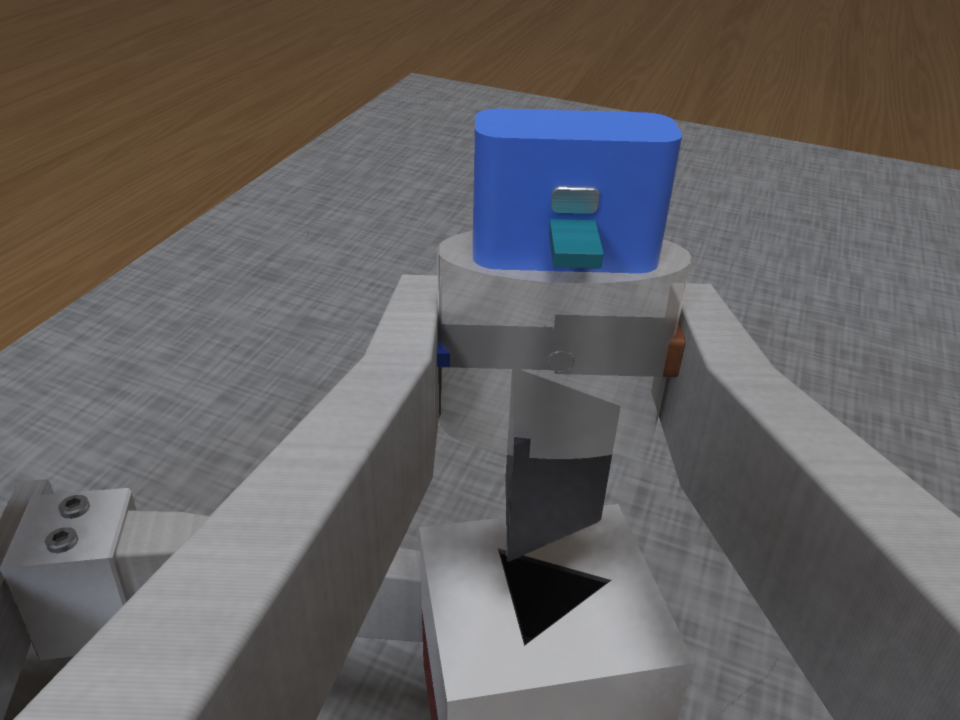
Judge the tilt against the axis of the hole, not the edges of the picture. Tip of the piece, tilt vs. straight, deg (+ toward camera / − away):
-3°
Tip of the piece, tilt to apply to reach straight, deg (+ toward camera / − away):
3°
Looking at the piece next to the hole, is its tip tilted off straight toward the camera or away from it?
Its tip is tilted off away from the camera.
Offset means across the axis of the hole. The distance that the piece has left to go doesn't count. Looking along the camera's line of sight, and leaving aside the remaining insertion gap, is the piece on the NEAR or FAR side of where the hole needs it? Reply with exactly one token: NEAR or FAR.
FAR
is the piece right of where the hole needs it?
no
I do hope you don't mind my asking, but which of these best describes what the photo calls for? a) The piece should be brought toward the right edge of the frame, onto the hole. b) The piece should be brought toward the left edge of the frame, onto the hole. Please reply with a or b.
a
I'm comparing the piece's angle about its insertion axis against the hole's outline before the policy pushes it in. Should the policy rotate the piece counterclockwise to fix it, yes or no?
Yes.
